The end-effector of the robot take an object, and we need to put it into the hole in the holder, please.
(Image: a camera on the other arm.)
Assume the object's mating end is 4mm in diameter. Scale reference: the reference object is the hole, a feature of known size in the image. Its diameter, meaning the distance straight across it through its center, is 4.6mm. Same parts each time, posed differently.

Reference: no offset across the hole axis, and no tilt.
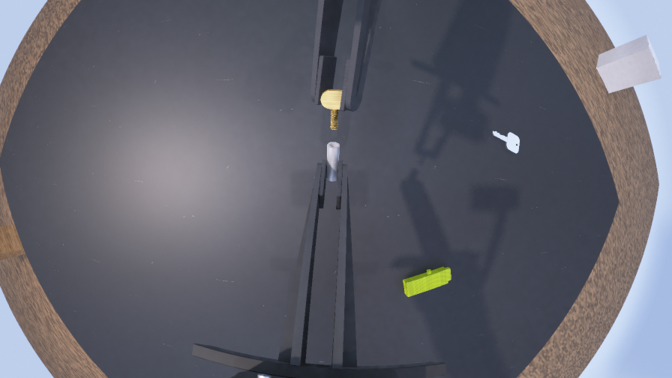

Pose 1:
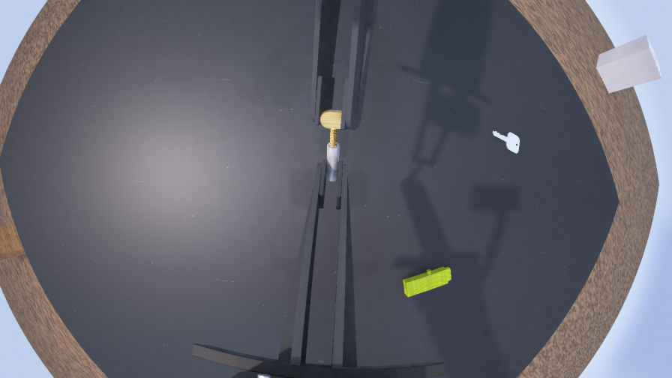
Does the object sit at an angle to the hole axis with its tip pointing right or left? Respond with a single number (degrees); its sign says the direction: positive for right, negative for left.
-1
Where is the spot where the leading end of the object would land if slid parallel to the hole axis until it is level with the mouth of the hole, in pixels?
[333, 146]
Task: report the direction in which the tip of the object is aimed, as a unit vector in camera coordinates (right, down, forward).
[-0.05, 0.69, 0.72]
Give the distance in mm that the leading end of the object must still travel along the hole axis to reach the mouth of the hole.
1 mm
